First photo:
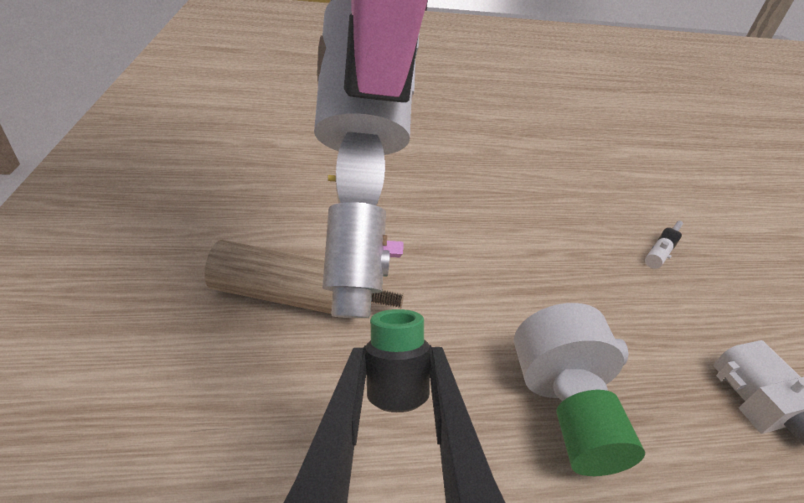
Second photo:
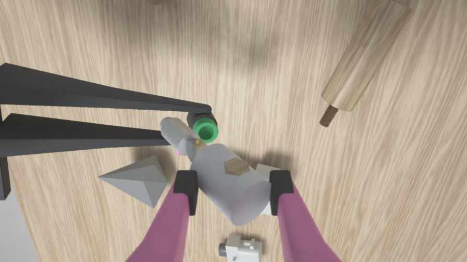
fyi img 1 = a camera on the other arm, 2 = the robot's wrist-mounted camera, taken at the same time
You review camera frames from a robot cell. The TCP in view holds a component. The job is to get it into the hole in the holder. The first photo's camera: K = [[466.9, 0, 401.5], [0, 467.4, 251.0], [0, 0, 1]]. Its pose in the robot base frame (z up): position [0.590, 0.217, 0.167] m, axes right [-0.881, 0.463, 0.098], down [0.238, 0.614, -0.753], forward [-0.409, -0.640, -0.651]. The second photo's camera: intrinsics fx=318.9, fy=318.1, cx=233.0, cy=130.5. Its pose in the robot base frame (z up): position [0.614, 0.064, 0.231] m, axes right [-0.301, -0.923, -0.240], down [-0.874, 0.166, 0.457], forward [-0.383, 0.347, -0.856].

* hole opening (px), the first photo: (397, 317)
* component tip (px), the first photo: (350, 316)
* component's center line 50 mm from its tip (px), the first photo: (364, 101)
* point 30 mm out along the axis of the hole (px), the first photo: (395, 206)
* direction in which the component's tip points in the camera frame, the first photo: [-0.04, 0.98, -0.20]
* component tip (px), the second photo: (166, 123)
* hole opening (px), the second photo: (206, 133)
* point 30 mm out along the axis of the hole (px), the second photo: (218, 158)
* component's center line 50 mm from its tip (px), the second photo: (221, 174)
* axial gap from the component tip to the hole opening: 9.4 mm
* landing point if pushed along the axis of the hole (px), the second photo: (165, 116)
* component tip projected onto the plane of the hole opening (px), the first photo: (352, 358)
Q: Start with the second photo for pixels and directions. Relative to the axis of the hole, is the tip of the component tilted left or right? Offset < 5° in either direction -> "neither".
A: left
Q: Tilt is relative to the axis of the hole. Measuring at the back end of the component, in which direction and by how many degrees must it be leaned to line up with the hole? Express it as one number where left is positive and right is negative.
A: +20°
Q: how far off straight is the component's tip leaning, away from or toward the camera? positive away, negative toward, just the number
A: -13°
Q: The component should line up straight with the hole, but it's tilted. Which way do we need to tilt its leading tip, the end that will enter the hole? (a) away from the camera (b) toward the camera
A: a
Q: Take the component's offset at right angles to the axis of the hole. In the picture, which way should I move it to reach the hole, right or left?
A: right
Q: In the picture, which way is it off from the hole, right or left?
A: left
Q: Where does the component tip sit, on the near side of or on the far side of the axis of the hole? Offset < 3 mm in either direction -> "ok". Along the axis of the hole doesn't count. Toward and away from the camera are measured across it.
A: near side
